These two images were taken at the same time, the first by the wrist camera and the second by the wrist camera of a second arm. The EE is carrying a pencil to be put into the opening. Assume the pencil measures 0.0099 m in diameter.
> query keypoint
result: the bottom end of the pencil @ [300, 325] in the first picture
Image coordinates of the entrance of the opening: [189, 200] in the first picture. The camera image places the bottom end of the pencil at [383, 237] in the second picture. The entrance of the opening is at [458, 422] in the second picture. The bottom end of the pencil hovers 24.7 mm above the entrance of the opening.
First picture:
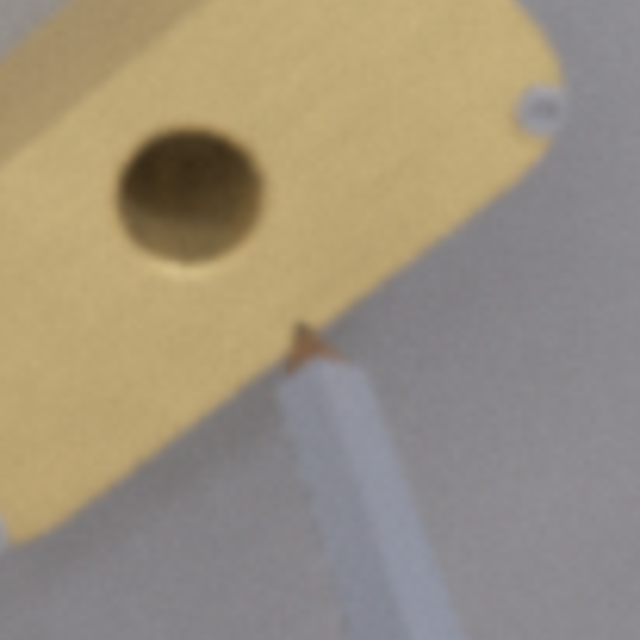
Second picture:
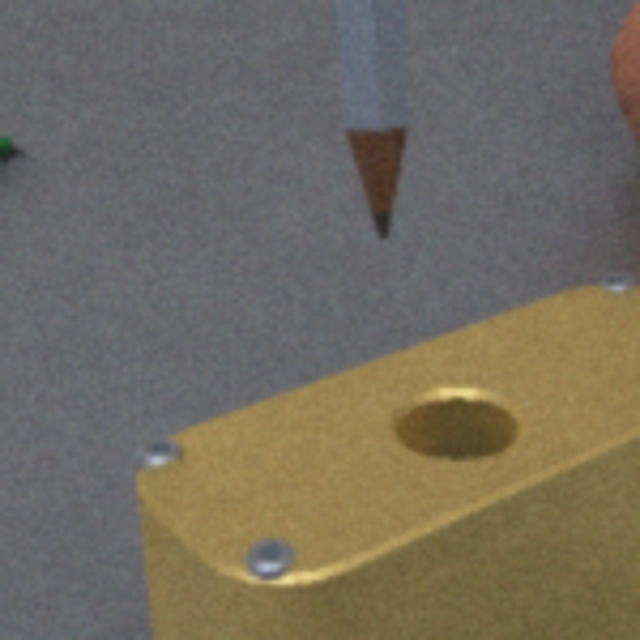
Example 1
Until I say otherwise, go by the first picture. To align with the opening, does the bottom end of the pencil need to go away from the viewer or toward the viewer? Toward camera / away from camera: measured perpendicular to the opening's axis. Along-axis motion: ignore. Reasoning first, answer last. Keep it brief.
The first picture: leading end at [300, 325], opening at [189, 200]
The second picture: leading end at [383, 237], opening at [458, 422]
Let g be the gap along the axis, d the offset away from the first picture's camera, and s the offset to the right in the first picture
s ≈ 8.4 mm
In the first picture it looks 14.8 mm out along the axis: 0.31 g + 0.95 d - 0.05 s = 14.8
In the second picture it looks 24.3 mm out along the axis: 0.85 g + 0.51 d - 0.1 s = 24.3
Solving: g = 24.8 mm, d = 7.9 mm
Answer: Toward
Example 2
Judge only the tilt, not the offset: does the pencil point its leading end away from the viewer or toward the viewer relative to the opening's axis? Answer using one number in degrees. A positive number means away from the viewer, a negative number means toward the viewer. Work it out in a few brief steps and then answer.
If it were straight, the pencil would be seen about 22° from end-on
It's seen about 29° from end-on
Its back end leans 29 - 22 = 7° away from the viewer, so its leading end points toward the viewer
Answer: -7
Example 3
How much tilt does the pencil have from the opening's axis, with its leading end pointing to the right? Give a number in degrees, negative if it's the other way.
-1
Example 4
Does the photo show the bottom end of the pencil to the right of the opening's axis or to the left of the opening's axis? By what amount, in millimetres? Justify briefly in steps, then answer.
Leading end at [300, 325], opening at [189, 200]
Gap along the axis ≈ 24.7 mm
Pushed straight in, it lands at [277, 248]
Its miss has a component of 74.2 px to the right
Scale that way ≈ 8.88 px/mm
Offset = 74.2 / 8.88 = 8.4 mm
Answer: 8.4 mm right
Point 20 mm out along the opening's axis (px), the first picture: [200, 258]
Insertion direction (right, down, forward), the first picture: [0.13, -0.29, 0.95]
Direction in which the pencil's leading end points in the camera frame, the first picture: [0.07, -0.40, 0.91]
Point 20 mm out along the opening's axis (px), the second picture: [458, 289]
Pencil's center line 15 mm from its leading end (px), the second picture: [376, 126]
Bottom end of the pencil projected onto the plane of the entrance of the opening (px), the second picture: [388, 399]
